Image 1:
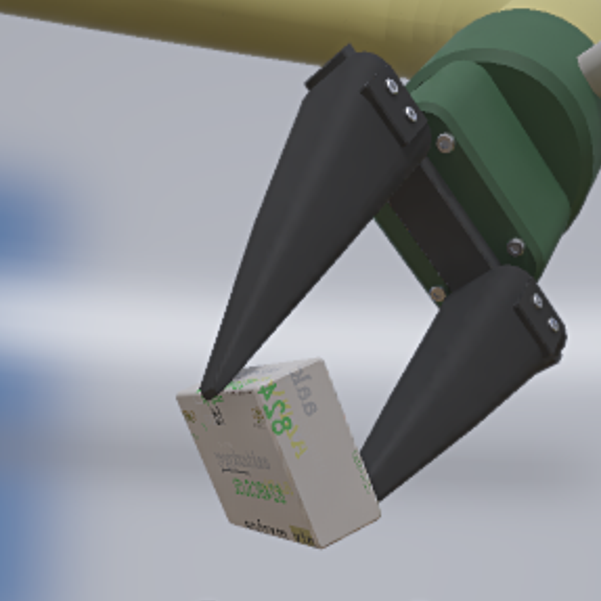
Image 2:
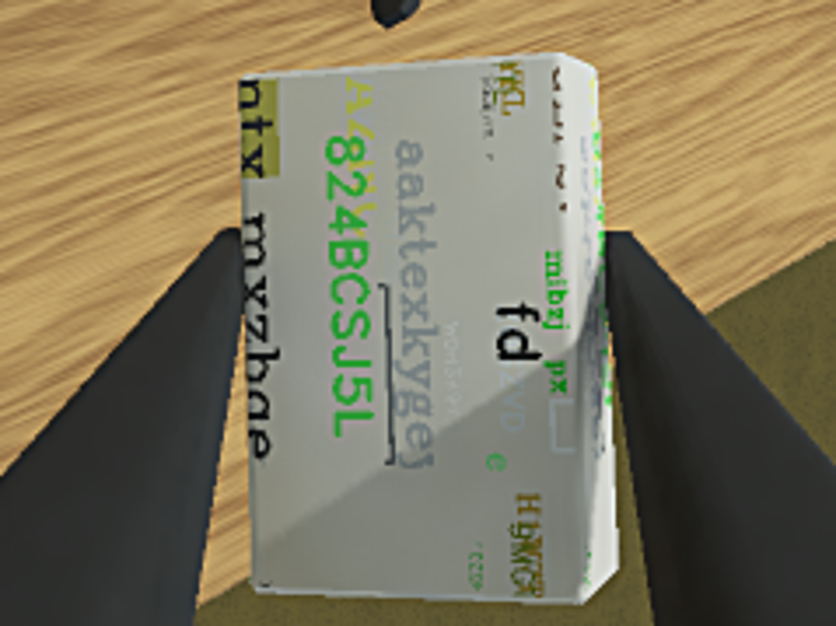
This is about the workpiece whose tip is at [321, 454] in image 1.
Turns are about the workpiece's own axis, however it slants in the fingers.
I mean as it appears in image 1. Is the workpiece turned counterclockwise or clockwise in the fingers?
clockwise
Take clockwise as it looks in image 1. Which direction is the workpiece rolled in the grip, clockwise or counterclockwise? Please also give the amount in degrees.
17.9° clockwise
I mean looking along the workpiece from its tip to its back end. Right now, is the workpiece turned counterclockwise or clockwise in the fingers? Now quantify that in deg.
17.9° clockwise
